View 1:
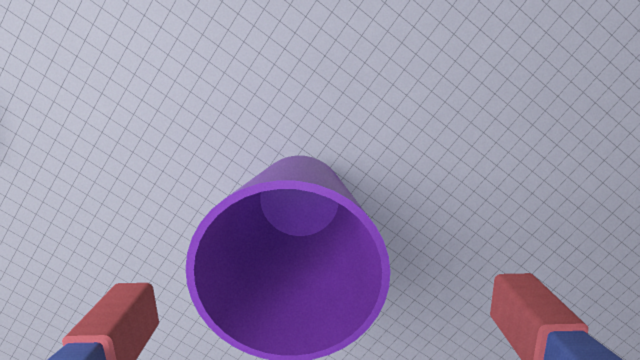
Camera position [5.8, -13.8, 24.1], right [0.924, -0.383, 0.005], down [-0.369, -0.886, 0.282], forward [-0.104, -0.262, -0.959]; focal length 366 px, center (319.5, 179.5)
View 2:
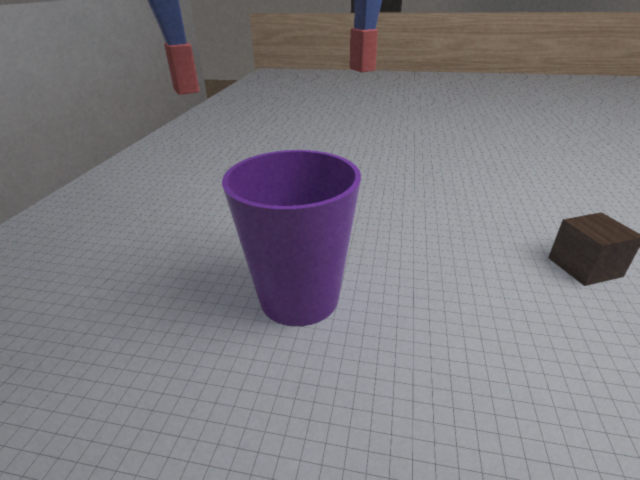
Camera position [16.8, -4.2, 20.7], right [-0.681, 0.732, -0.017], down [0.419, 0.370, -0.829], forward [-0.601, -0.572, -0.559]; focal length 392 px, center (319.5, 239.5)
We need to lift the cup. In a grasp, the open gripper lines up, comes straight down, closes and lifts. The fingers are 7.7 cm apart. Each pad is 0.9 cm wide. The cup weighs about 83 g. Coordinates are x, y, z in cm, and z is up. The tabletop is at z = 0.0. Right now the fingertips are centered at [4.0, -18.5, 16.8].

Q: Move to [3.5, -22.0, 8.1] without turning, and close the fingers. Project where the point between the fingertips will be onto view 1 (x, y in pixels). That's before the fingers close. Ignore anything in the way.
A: [337, 253]

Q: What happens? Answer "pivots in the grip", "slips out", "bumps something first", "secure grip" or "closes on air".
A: secure grip

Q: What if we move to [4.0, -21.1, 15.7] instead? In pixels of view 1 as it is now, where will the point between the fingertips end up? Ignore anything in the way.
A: [358, 350]

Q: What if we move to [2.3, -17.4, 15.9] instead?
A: [243, 264]
